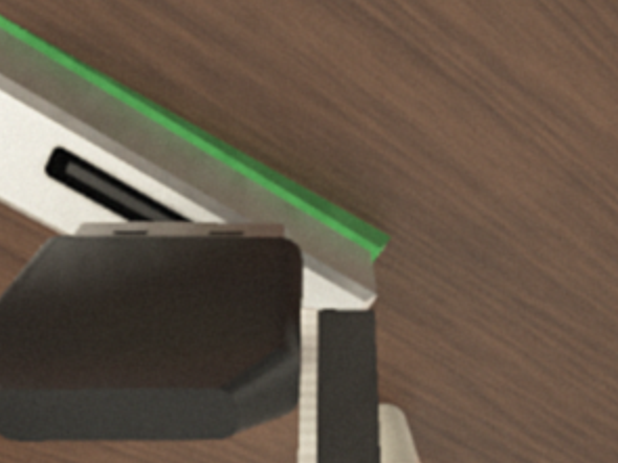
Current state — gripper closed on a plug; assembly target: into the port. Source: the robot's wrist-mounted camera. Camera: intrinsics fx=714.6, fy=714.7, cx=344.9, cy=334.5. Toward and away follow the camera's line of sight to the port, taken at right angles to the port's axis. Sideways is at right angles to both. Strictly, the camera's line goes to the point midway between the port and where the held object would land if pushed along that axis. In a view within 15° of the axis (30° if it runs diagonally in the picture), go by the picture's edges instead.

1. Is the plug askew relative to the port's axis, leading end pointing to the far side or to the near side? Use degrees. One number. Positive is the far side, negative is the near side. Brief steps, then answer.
Leading end at x=184, y=240
30 mm back along its center line: x=149, y=329
If it were straight, that would be at x=146, y=327
The difference has a component of 0.1 px to the far side
At about 6.63 px/mm, that's 0.1 / 6.63 = 0.0 mm
Its tail end leans asin(0.0 / 30) = 0° that way
So: 0

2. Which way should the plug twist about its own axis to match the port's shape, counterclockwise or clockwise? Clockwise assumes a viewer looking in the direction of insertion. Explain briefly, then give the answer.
Across its leading end, its midline runs from x=80, y=239 to x=288, y=241
Matched to the port, that would run from x=87, y=186 to x=274, y=289
So it's rolled about 32° counterclockwise
So: Clockwise

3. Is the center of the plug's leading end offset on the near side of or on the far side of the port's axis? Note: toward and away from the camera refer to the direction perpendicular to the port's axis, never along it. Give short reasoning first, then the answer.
Leading end at x=184, y=240, port at x=135, y=207
Gap along the axis ≈ 17.9 mm
Pushed straight in, it lands at x=200, y=204
Its miss has a component of 34.4 px to the near side
Scale that way ≈ 4.92 px/mm
Offset = 34.4 / 4.92 = 7.0 mm
So: Near side

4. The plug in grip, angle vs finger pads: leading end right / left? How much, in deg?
1° left
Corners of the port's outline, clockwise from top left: x=55, y=141, x=225, y=239, x=209, y=266, x=40, y=173
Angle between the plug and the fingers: 30°
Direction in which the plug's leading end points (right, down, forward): [-0.04, -0.50, 0.87]
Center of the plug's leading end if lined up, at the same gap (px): x=111, y=243
